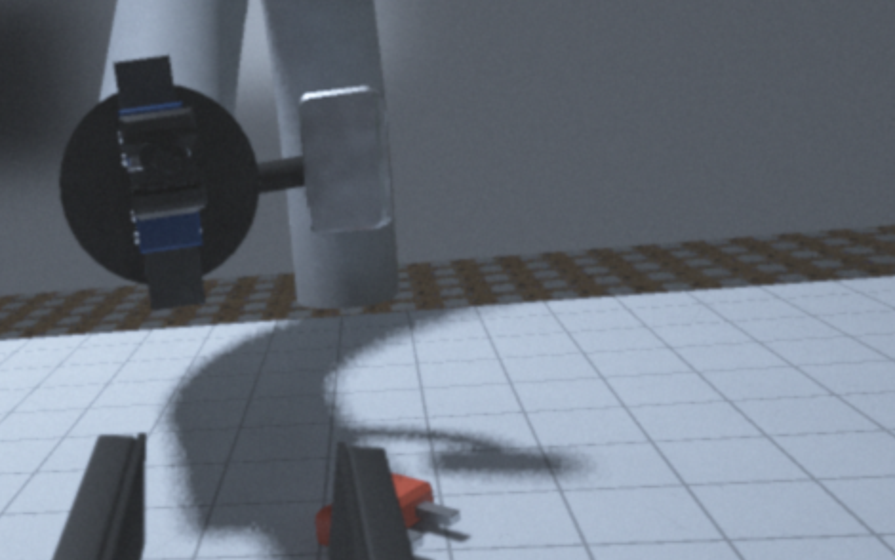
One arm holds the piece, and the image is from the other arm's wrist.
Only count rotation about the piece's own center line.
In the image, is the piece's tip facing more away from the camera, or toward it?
toward
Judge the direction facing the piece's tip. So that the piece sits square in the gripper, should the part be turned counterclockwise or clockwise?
counterclockwise
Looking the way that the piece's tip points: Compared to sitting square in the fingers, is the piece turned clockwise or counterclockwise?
counterclockwise
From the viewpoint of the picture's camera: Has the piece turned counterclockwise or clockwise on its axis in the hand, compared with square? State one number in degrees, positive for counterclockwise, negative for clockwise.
-29
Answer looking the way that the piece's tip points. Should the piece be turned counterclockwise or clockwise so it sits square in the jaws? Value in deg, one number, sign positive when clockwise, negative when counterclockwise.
29
